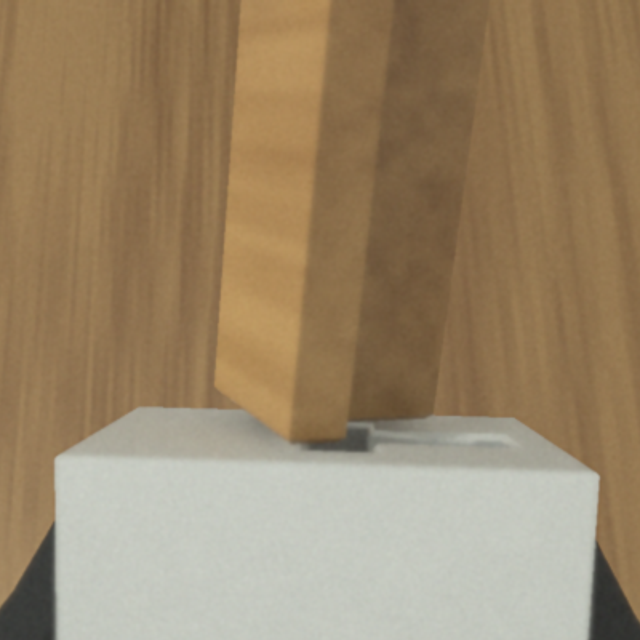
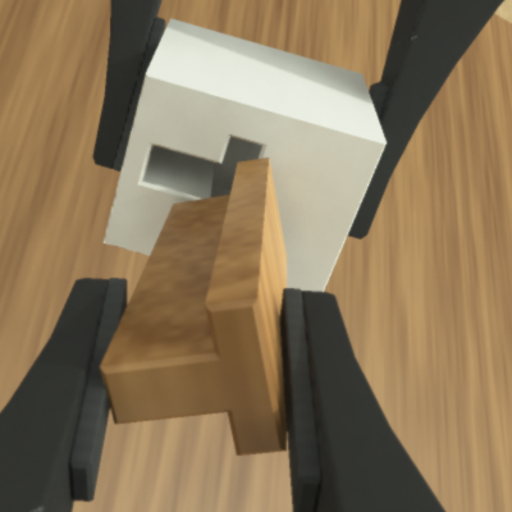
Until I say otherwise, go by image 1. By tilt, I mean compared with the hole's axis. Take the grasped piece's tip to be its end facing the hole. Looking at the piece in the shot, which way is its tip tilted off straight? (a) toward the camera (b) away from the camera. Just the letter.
b

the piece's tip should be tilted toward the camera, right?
yes

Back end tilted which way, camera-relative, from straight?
Toward the camera.

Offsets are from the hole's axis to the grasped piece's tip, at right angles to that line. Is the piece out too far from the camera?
Yes

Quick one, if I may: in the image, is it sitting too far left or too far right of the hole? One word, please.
left

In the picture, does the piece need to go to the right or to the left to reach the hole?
It needs to go to the right.

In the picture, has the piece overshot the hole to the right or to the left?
It has overshot to the left.

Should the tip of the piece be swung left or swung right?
It should be swung right.

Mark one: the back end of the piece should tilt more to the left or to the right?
left
